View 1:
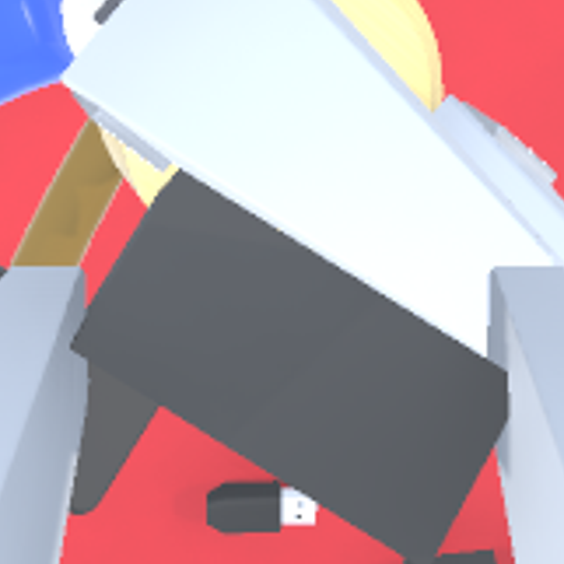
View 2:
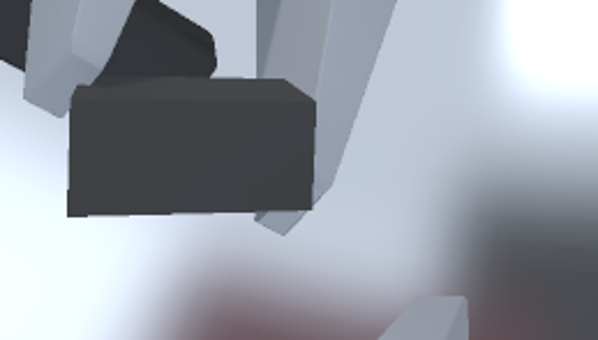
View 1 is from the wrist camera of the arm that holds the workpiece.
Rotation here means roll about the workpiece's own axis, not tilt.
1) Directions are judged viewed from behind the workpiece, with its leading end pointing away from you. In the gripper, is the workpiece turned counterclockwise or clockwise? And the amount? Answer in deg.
Clockwise, 31.1°

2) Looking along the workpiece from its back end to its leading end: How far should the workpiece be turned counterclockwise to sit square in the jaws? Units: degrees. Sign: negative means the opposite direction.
31.1

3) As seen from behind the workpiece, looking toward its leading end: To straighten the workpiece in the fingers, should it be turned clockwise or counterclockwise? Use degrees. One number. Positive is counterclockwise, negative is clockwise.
31.1

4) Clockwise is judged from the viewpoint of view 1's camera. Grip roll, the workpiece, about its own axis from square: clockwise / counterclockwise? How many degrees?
Clockwise, 31.1°
